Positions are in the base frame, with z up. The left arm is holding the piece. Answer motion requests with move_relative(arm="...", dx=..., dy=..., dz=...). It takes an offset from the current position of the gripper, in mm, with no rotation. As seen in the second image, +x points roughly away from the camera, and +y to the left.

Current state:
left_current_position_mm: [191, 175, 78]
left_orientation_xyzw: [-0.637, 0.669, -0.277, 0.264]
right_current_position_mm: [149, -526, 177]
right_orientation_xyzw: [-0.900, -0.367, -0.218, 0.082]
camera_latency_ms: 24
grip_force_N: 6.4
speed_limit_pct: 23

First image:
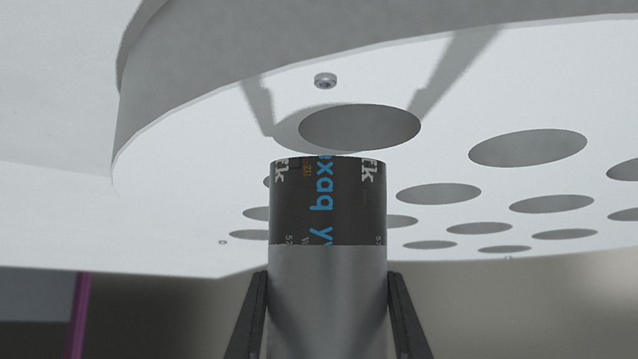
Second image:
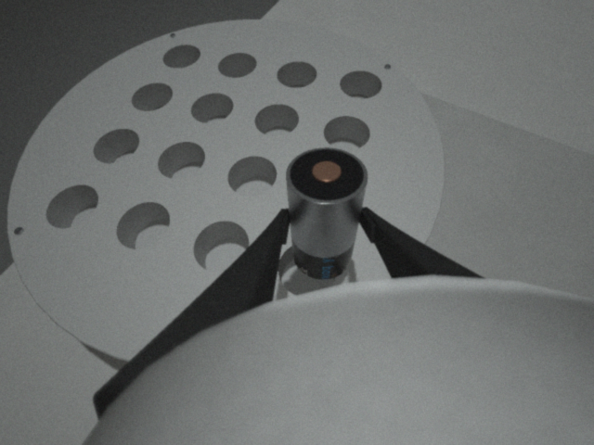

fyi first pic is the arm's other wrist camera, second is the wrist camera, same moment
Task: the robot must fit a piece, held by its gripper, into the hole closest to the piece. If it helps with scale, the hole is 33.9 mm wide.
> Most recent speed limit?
23%
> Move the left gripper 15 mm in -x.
move_relative(arm="left", dx=-15, dy=0, dz=0)
